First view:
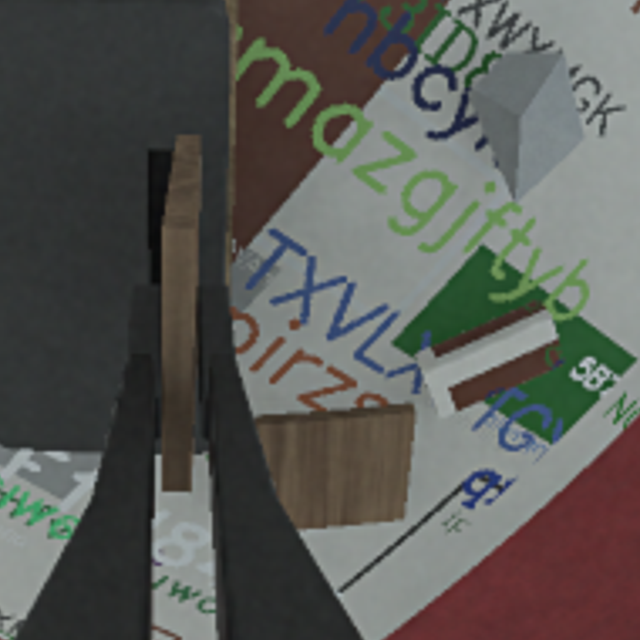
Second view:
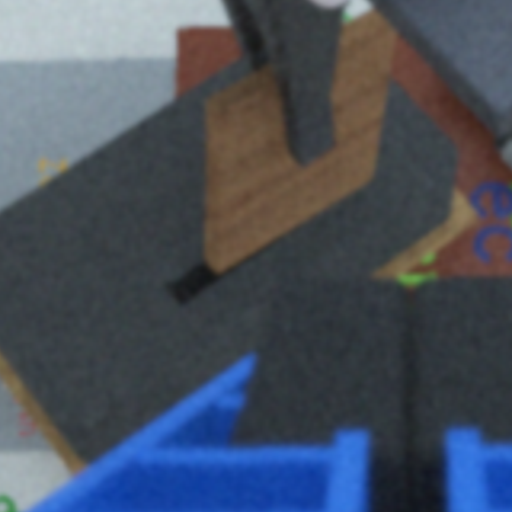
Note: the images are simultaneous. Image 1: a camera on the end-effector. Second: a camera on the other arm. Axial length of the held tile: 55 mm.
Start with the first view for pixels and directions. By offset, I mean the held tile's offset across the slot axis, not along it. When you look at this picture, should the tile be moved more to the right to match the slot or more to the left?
left
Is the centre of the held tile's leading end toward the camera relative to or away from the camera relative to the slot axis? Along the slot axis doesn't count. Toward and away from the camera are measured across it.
Toward
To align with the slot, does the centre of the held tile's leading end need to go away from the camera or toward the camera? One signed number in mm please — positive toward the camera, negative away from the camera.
-6.8
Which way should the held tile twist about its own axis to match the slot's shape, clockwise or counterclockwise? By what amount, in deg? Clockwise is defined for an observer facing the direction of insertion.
0 deg
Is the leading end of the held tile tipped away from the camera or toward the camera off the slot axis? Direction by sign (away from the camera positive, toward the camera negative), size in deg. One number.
7
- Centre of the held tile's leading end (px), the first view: (187, 239)
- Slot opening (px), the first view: (162, 247)
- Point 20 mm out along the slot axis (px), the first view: (161, 297)
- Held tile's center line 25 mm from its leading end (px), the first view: (184, 289)
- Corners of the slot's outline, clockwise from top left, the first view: (148, 151), (177, 151), (176, 335), (149, 335)
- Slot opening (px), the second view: (253, 240)
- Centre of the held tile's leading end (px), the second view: (290, 218)
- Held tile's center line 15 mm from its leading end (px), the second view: (294, 178)
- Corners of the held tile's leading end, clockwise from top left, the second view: (205, 259), (359, 166), (372, 179), (217, 274)
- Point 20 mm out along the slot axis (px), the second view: (248, 197)
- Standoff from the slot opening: 9.6 mm
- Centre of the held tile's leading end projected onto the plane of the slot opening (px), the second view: (292, 239)
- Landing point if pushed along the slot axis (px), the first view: (187, 218)
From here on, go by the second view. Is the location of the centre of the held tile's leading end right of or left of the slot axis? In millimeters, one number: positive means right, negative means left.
8.4
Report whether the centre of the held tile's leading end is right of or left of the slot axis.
Right
